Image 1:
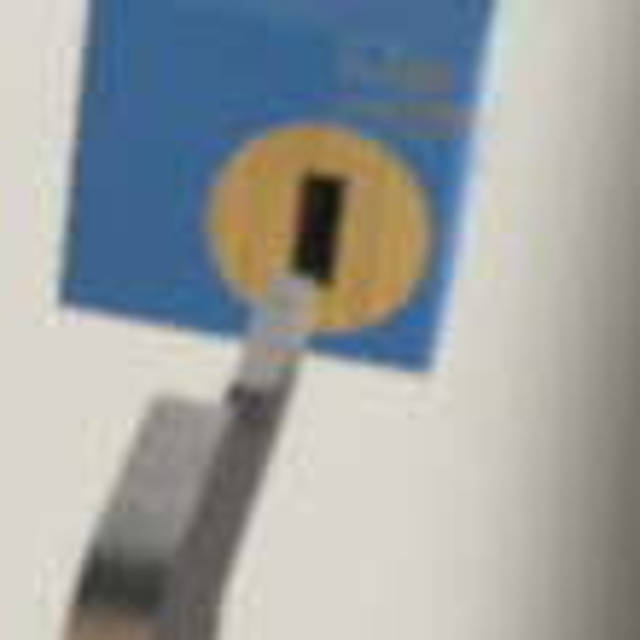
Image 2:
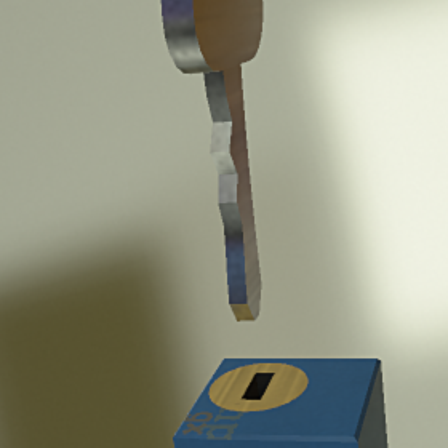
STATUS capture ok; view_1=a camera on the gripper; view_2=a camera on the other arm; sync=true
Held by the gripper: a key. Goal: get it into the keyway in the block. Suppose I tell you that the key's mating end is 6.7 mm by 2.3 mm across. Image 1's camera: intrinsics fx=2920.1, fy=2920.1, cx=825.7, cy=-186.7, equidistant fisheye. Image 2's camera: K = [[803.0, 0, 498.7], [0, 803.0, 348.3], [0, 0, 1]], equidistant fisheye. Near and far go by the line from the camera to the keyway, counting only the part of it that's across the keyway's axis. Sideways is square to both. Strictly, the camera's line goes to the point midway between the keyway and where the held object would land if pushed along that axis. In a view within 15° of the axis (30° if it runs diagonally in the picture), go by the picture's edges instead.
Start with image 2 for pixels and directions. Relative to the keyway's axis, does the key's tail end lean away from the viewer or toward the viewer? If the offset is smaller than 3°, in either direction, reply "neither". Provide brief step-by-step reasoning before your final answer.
Tip at (248, 317)
30 mm back along its center line: (221, 65)
If it were straight, that would be at (221, 65)
The difference has a component of 0.0 px toward the viewer
At about 0.73 px/mm, that's 0.0 / 0.73 = 0.0 mm
Its tail end leans asin(0.0 / 30) = 0° that way
Answer: neither
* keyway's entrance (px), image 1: (317, 229)
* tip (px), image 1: (292, 299)
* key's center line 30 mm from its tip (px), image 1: (188, 582)
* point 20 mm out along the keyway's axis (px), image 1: (259, 388)
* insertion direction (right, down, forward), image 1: [-0.01, -0.26, 0.96]
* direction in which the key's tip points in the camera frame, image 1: [-0.01, -0.26, 0.96]
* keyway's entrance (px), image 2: (258, 386)
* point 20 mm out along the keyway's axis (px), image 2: (237, 232)
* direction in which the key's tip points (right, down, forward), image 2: [0.00, 0.90, 0.44]
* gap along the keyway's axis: 9.3 mm
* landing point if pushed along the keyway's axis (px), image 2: (258, 386)
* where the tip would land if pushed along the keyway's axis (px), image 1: (317, 229)
